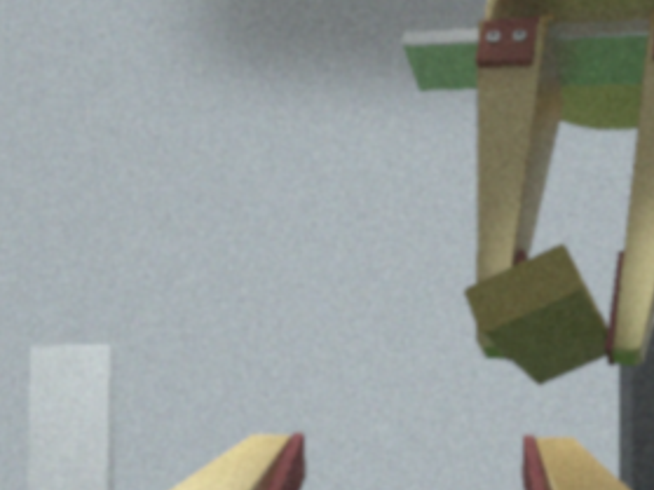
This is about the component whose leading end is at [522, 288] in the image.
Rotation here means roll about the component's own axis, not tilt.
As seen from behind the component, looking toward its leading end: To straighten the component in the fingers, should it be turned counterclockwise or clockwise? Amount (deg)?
Counterclockwise, 27°

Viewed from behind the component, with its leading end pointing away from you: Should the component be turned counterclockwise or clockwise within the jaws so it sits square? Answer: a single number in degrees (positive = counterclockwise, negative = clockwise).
27
